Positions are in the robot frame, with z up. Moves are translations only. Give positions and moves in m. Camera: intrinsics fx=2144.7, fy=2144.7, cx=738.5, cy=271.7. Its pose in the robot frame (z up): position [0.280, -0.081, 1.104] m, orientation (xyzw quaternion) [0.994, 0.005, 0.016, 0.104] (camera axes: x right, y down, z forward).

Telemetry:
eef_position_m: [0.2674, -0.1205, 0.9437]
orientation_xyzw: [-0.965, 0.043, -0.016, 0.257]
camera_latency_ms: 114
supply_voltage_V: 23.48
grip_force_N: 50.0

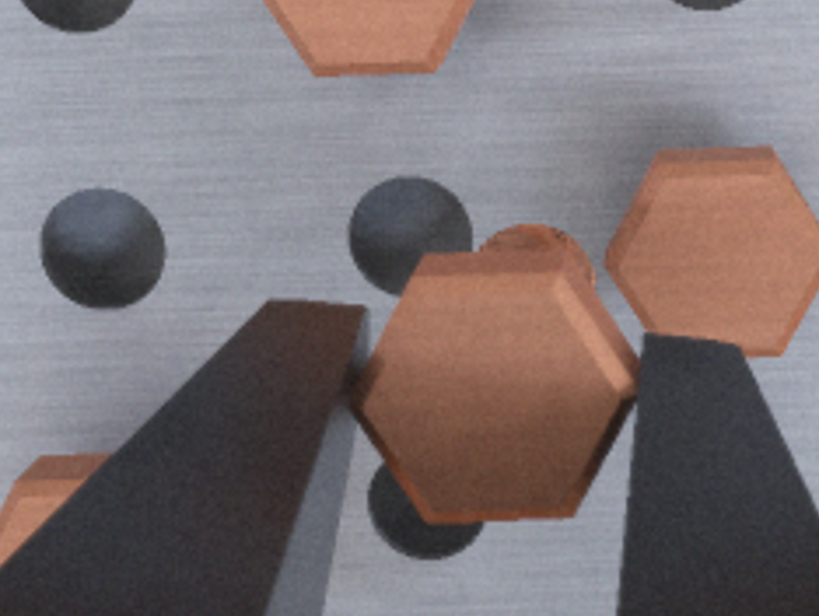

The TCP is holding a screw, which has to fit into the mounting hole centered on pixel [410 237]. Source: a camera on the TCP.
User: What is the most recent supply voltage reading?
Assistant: 23.48 V

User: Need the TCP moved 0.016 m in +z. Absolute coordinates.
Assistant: [0.2674, -0.1205, 0.9597]

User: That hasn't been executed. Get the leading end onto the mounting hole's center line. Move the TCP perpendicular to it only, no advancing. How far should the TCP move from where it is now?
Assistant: [-0.0135, 0.0002, 0.0000]
